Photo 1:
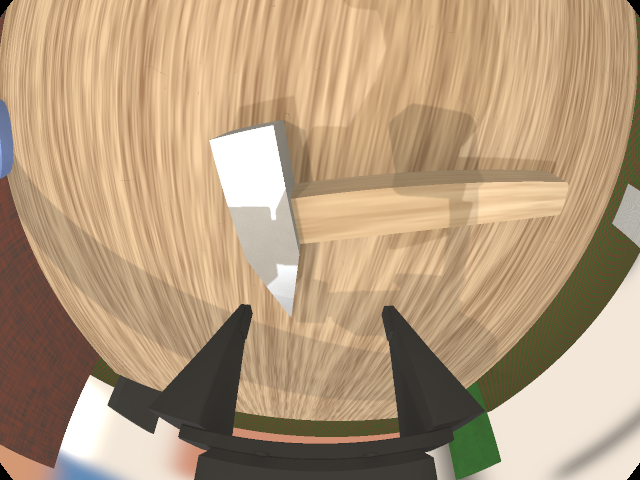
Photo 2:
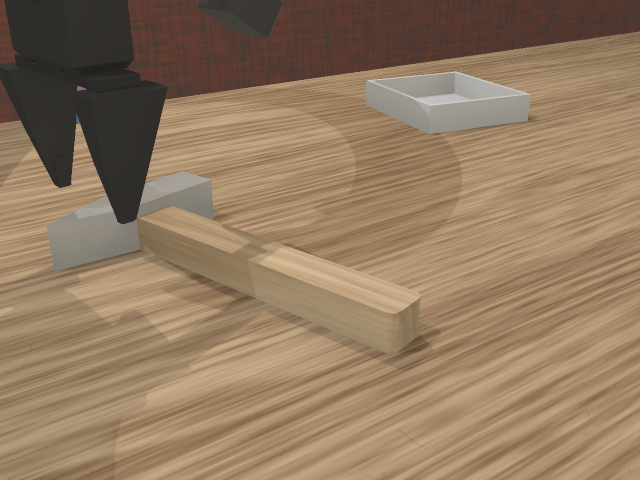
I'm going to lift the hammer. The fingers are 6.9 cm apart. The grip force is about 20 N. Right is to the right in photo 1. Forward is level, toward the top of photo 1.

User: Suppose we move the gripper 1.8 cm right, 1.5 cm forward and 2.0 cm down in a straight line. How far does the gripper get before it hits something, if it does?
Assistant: About 2.0 cm
